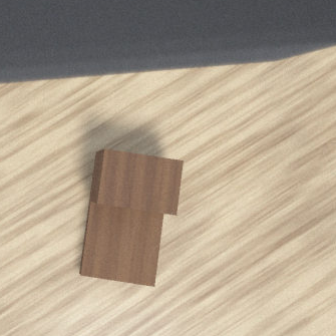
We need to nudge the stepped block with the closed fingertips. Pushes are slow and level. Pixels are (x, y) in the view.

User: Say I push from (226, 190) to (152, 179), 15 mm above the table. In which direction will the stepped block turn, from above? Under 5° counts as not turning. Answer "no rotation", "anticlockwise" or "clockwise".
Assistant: anticlockwise

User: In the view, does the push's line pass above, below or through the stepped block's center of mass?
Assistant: Above it

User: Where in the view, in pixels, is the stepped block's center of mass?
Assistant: (130, 197)
